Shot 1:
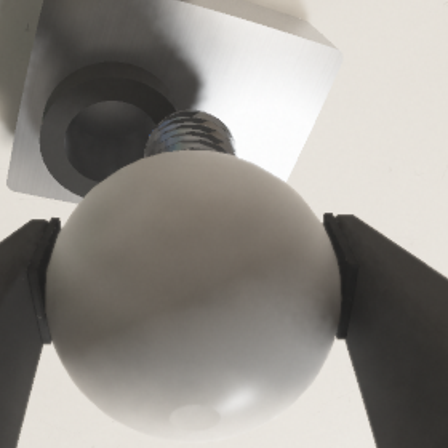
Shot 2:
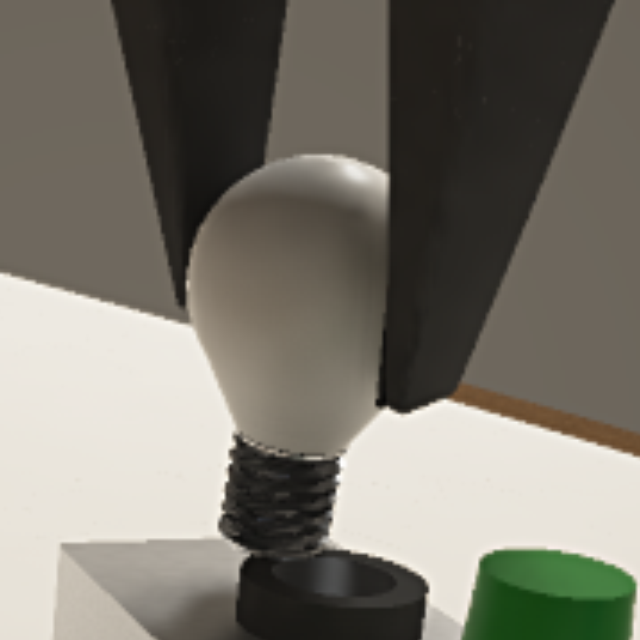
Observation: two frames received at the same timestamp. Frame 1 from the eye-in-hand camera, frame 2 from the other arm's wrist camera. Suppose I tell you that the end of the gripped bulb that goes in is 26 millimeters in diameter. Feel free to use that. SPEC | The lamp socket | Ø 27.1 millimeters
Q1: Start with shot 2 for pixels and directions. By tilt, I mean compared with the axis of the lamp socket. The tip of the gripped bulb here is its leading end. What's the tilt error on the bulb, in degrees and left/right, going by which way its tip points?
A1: 4° left

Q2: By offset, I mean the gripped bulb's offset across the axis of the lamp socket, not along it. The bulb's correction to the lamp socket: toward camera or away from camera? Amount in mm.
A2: Toward camera, 17 mm.

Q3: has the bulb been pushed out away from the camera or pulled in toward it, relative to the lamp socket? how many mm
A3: pushed out away from the camera, 17 mm

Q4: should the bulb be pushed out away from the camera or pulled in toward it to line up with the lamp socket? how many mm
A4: pulled in toward the camera, 17 mm

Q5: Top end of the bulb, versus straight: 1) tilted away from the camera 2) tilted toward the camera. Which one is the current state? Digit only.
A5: 2

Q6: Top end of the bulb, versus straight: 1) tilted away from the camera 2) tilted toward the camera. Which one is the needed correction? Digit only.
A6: 1

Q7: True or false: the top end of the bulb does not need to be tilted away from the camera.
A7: False

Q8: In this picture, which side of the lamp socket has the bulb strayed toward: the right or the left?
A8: It has strayed toward the left.

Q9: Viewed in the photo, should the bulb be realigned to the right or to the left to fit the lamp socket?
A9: Right
